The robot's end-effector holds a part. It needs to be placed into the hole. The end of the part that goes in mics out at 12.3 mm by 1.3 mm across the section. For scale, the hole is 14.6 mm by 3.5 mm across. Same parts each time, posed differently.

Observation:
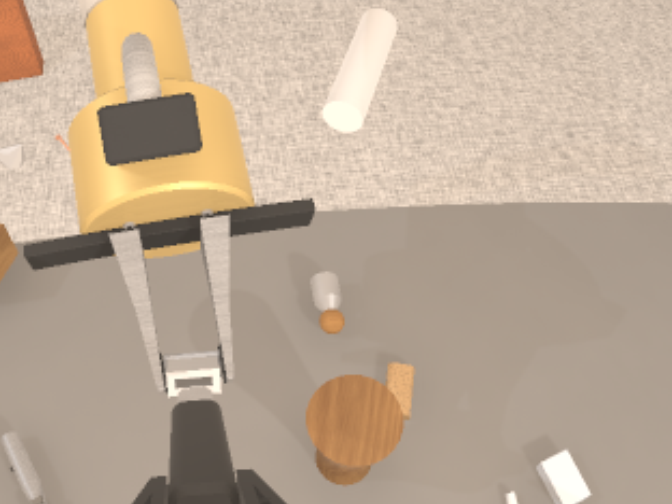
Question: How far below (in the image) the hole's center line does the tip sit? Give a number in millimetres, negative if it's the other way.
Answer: 0.0
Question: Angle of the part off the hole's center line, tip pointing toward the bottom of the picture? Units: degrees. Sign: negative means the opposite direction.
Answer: 0.0
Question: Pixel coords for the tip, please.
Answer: [194, 388]
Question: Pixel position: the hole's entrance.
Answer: [193, 382]

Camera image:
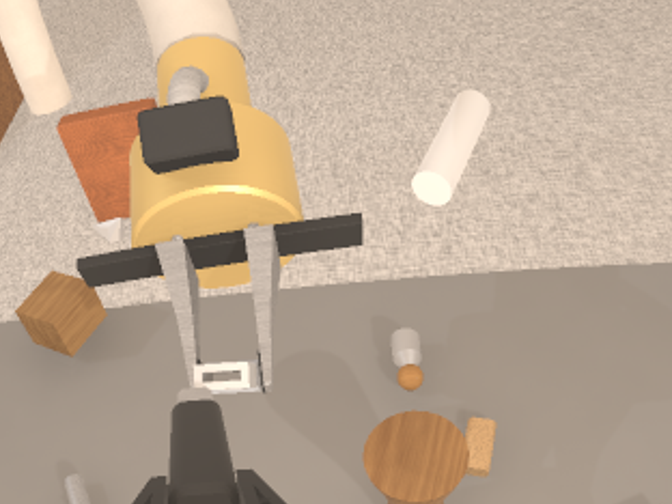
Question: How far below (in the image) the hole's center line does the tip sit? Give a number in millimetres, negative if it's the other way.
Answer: 4.6
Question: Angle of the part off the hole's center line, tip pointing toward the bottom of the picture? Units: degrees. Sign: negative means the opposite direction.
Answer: -12.8
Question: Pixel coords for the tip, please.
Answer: [194, 388]
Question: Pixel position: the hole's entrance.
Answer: [221, 376]

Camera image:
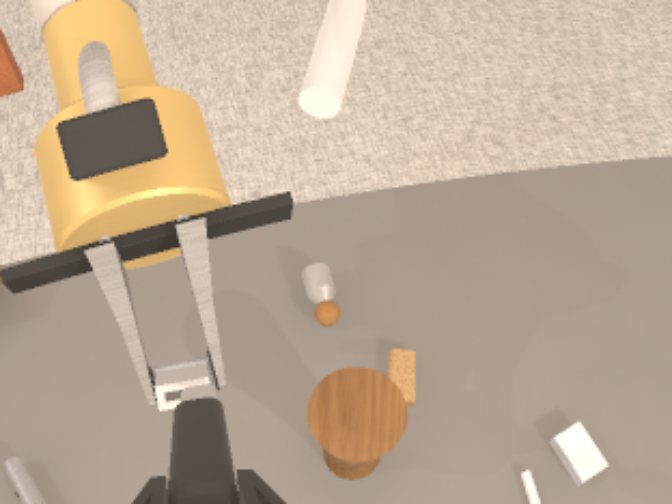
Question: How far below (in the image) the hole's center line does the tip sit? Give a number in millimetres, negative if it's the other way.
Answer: -3.4
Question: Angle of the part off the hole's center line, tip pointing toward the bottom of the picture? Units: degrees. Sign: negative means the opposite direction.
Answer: -0.5
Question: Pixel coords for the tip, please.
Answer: [197, 386]
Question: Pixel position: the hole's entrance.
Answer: [183, 394]

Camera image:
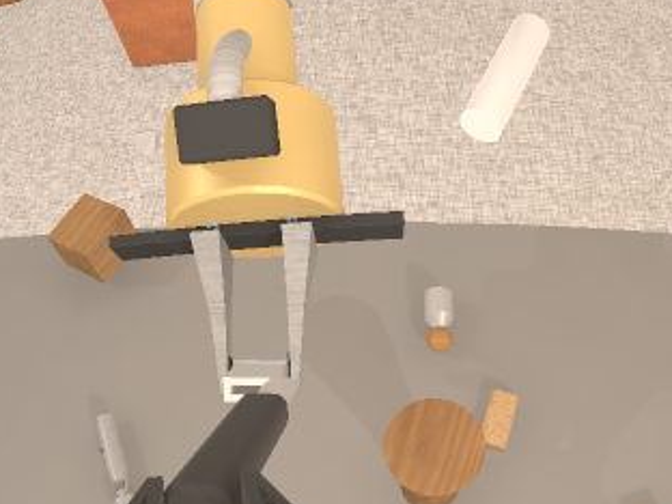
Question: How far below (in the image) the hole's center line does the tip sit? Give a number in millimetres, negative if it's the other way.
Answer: -7.0
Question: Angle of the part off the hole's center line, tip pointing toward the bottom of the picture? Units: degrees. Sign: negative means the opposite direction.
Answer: -1.8
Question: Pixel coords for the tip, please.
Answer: [286, 378]
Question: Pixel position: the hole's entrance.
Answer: [250, 390]

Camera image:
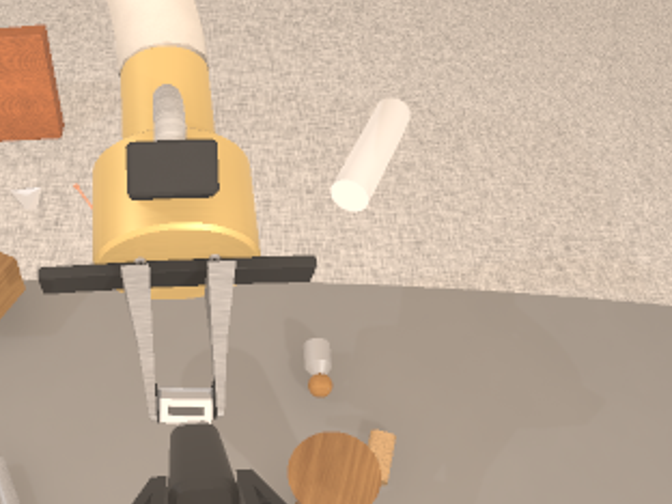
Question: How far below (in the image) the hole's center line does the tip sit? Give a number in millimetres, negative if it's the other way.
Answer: 1.2
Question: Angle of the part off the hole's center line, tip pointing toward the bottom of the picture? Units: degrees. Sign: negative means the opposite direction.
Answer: 0.0
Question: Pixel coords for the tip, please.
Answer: [192, 422]
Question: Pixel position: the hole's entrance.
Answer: [186, 411]
